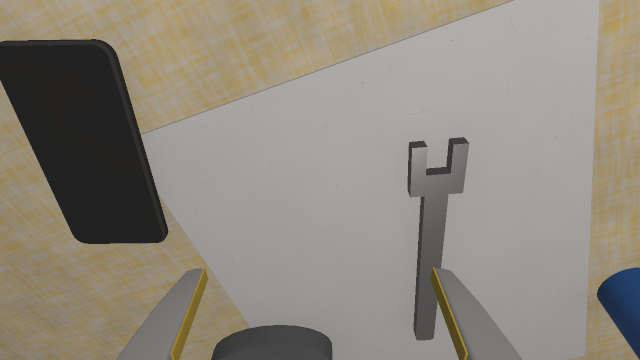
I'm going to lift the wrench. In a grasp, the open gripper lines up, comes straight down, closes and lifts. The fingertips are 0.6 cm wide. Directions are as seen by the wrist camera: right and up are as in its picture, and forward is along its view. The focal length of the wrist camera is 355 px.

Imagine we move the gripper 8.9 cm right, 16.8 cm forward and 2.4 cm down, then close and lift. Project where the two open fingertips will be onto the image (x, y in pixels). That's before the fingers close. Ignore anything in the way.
[379, 249] and [475, 249]

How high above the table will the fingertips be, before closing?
0.6 cm

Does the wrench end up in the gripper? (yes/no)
yes

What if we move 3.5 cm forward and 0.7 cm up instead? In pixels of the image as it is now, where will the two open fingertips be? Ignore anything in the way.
[232, 237] and [407, 237]

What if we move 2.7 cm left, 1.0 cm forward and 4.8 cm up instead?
[144, 141] and [351, 141]
